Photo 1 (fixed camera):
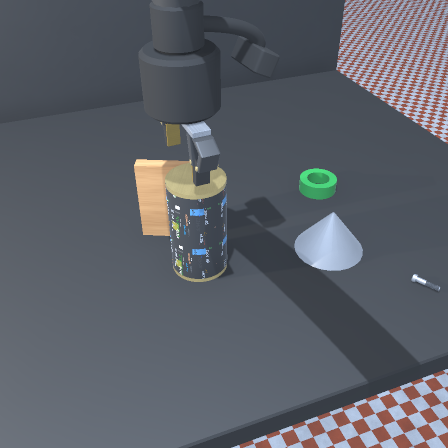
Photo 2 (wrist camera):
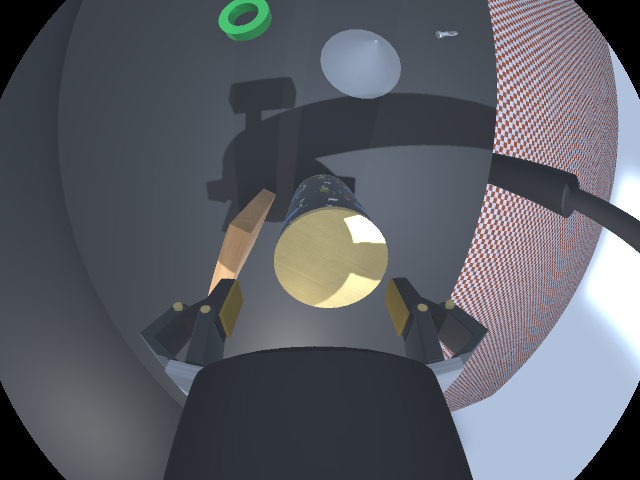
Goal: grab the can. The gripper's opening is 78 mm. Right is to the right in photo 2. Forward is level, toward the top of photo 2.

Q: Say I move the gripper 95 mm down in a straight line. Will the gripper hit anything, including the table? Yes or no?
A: Yes
